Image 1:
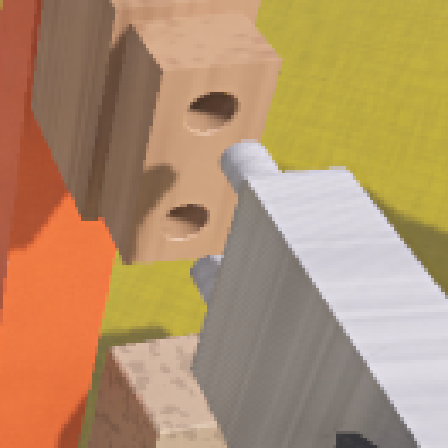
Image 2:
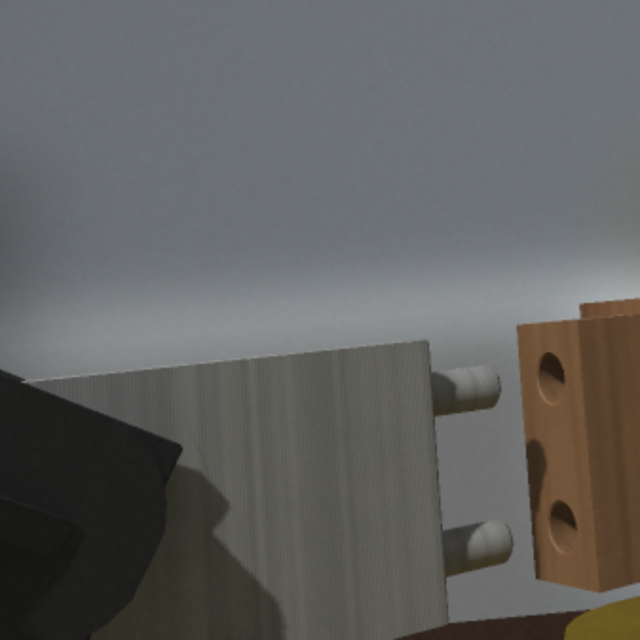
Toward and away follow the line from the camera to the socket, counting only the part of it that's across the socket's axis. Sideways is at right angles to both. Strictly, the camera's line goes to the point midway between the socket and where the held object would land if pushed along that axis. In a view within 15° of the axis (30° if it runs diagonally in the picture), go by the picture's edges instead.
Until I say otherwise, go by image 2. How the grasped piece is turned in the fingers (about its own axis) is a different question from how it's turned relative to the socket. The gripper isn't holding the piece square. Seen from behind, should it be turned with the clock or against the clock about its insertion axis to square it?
It should be turned with the clock.
